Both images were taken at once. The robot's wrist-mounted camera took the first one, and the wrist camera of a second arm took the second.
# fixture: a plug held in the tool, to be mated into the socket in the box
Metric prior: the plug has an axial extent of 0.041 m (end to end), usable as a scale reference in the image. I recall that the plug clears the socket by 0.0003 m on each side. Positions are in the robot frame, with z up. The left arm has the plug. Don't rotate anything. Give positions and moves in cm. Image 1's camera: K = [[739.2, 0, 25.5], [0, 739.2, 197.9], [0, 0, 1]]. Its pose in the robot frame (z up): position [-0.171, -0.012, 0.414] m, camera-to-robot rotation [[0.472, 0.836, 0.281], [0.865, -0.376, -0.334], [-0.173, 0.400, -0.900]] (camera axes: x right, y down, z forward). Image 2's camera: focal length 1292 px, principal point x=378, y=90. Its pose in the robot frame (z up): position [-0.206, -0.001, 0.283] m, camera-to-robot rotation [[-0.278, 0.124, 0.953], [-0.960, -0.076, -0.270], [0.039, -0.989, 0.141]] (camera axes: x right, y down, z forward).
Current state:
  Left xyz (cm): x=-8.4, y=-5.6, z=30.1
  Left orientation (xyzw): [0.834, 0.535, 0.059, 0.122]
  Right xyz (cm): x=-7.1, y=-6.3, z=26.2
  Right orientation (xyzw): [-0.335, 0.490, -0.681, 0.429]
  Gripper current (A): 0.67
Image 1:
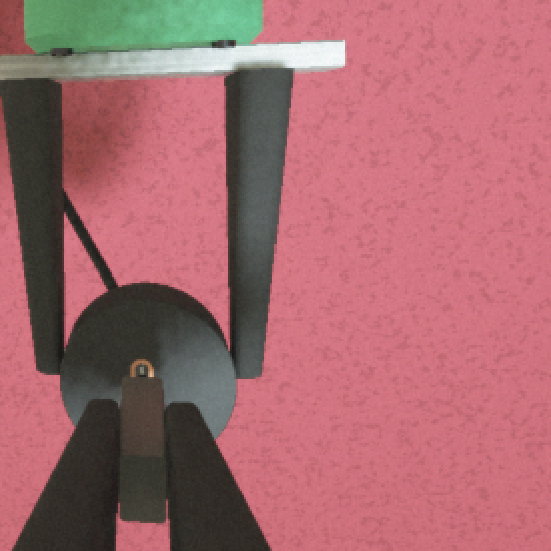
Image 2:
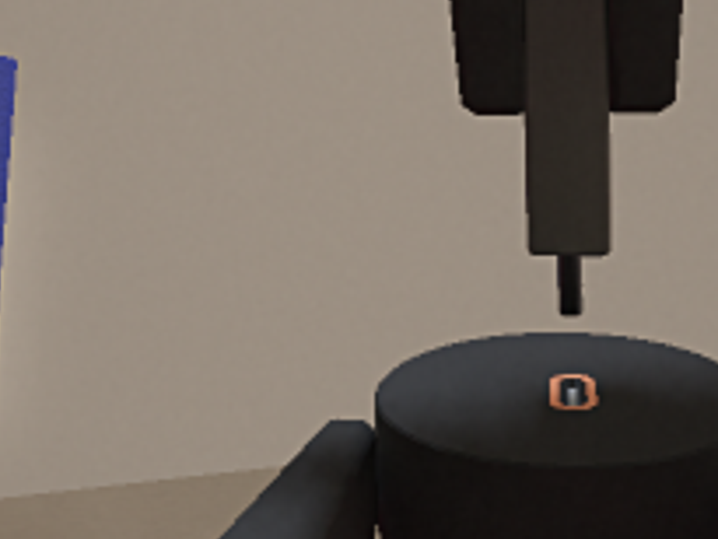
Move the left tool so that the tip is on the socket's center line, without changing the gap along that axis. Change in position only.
x=0.1, y=-0.1, z=0.0
